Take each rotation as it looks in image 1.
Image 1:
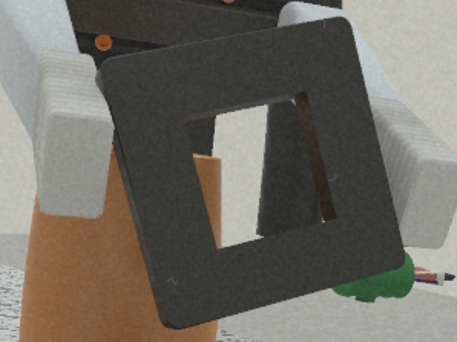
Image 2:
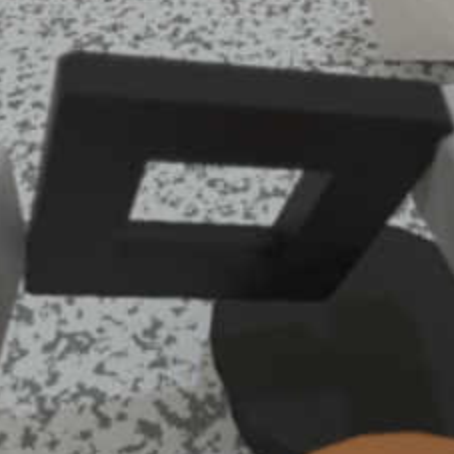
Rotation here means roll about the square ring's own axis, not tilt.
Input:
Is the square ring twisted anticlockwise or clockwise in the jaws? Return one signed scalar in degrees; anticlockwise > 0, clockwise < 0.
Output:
18
